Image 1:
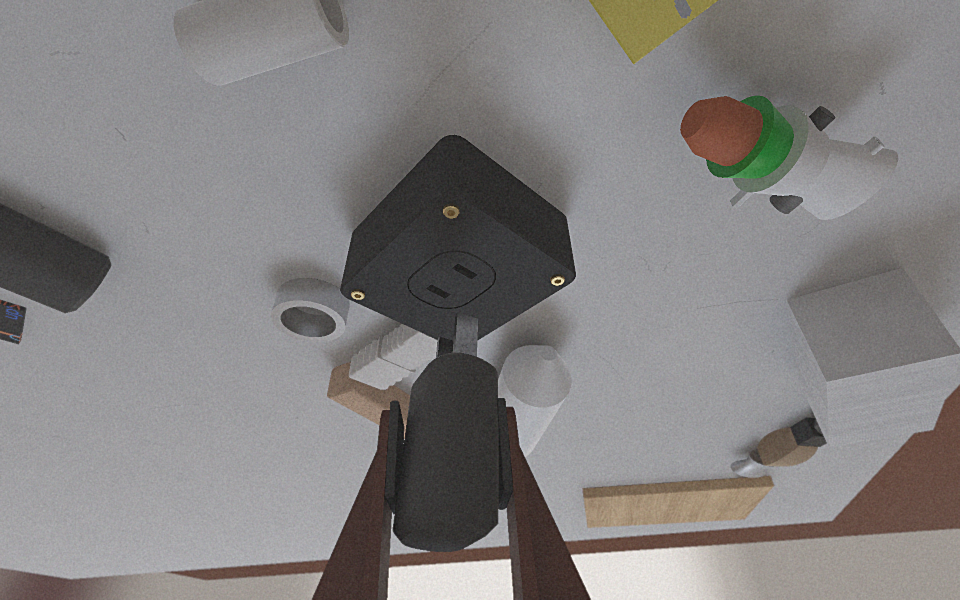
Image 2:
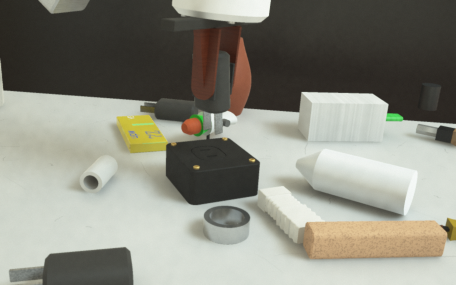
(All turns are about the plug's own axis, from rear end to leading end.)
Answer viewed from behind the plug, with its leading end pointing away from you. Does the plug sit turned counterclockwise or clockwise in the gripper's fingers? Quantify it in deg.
clockwise, 24 degrees
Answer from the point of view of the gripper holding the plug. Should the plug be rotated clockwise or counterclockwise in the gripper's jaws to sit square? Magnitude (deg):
counterclockwise, 24 degrees
